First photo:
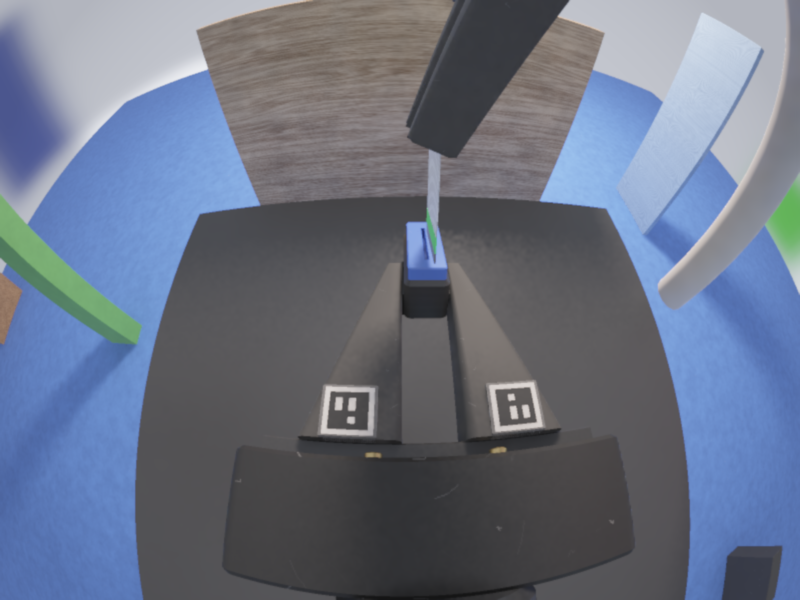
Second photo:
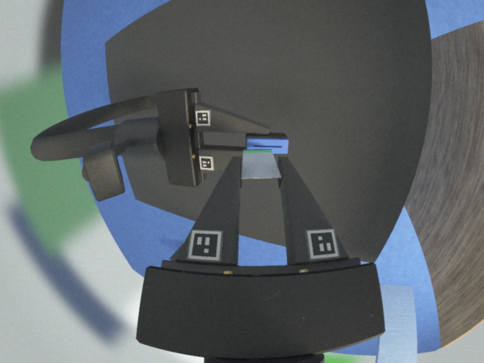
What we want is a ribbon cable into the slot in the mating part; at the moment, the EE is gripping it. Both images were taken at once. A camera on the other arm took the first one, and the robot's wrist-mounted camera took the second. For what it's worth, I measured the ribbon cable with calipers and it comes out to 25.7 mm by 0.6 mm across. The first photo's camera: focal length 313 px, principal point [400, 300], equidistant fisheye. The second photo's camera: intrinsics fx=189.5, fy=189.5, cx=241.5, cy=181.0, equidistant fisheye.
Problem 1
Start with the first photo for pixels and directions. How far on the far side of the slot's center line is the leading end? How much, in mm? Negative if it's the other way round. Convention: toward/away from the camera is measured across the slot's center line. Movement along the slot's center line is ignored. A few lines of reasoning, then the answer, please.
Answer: The first photo: leading end at [430, 245], slot at [424, 242]
The second photo: leading end at [257, 149], slot at [267, 146]
Let g be the gap along the axis, d the offset away from the first photo's camera, and s the offset to the right in the first photo
s ≈ 2.4 mm
In the first photo it looks -1.3 mm out along the axis: 0.88 g + 0.47 d = -1.3
In the second photo it looks -10.0 mm across the axis (right is positive): 0.91 d - 0.42 s = -10.0
Solving: g = 3.8 mm, d = -9.9 mm
Answer: -9.9
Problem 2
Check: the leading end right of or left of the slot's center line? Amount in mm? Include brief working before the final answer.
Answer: Leading end at [430, 245], slot at [424, 242]
Gap along the axis ≈ 3.8 mm
Pushed straight in, it lands at [430, 254]
Its miss has a component of 6.0 px right
Scale that way ≈ 2.56 px/mm
Offset = 6.0 / 2.56 = 2.3 mm
Answer: Right, 2.3 mm
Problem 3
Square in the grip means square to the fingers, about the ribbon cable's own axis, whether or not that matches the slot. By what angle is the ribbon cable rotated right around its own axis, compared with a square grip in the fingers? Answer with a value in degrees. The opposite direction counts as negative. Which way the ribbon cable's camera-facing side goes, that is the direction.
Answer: 2
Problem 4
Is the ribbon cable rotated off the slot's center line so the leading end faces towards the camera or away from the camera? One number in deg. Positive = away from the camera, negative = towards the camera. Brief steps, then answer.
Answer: Leading end at [430, 245]
30 mm back along its center line: [433, 166]
If it were straight, that would be at [433, 166]
The difference has a component of 0.0 px towards the camera
At about 0.73 px/mm, that's 0.0 / 0.73 = 0.0 mm
Its tail end leans asin(0.0 / 30) = 0° that way
Answer: 0
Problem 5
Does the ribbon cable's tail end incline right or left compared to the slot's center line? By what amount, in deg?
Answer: 0 degrees
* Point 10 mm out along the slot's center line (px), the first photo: [425, 219]
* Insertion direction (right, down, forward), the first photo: [0.01, 0.78, 0.62]
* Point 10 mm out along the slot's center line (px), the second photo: [268, 149]
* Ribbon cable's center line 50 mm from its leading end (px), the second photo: [260, 172]
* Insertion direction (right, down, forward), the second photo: [0.03, -0.47, 0.88]
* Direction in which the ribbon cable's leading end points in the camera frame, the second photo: [0.03, -0.47, 0.88]
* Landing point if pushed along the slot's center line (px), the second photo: [257, 147]
